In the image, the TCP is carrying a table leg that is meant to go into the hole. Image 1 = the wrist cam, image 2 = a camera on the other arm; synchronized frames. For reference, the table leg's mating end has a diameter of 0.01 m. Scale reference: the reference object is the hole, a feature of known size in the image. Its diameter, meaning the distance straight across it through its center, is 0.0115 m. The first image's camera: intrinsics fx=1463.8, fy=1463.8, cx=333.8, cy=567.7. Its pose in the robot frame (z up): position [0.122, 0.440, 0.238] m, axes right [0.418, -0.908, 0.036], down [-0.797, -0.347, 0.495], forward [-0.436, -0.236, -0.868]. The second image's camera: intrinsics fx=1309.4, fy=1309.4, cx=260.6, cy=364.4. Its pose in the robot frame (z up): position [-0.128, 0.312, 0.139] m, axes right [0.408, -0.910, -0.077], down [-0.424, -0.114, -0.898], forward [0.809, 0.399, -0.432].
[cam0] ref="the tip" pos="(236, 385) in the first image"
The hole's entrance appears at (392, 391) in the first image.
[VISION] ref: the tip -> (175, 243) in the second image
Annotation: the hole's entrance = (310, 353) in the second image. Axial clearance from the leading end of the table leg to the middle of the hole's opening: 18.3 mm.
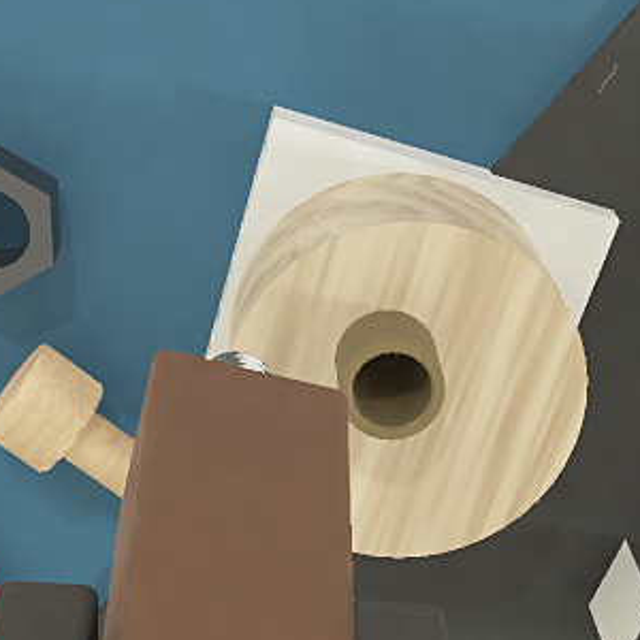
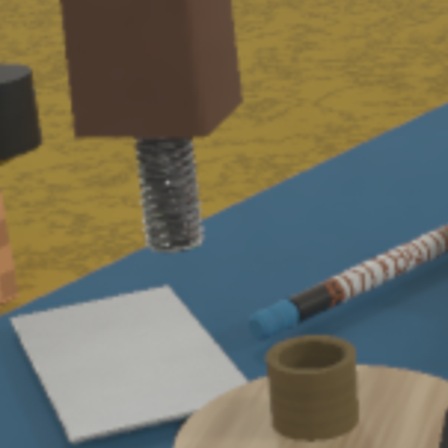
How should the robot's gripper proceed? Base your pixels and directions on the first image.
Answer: Shift the table leg 20.9 mm right and 10.0 mm away from the camera. Then guide it straight in.
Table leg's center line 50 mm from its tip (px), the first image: (224, 582)
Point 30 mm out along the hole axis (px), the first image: (409, 485)
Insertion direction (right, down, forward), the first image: [-0.04, -0.49, 0.87]
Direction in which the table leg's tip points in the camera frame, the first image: [-0.04, -0.49, 0.87]
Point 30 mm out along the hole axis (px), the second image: (299, 183)
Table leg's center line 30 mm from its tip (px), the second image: (155, 66)
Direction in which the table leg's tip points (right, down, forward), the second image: [0.08, 0.90, 0.43]
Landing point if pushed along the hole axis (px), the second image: (186, 341)
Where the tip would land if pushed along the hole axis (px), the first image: (238, 334)
